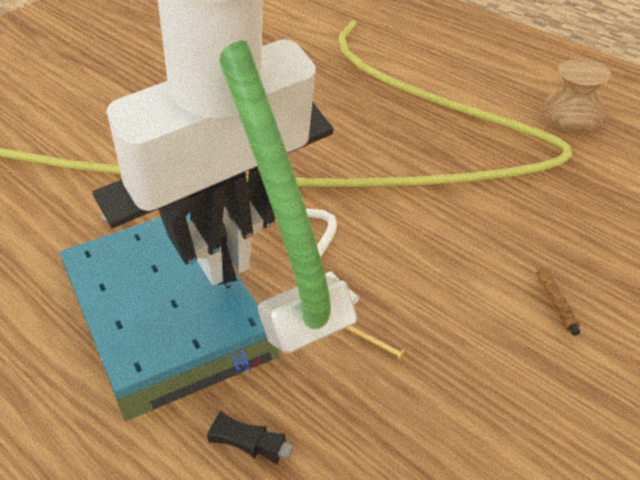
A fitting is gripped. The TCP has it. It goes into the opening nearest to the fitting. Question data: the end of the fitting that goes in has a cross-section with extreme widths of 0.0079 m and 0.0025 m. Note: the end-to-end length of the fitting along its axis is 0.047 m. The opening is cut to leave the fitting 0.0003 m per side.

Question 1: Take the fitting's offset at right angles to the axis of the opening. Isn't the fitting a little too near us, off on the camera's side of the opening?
Yes
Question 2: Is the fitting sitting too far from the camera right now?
No
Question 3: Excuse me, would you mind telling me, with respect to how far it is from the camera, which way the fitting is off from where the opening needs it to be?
Too near the camera
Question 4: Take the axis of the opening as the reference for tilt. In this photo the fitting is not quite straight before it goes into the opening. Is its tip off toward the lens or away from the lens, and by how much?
Away from the lens, 6°
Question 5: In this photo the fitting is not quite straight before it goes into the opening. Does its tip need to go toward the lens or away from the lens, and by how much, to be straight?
Toward the lens, 6°
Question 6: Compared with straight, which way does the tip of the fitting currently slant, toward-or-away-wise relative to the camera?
Away from the camera
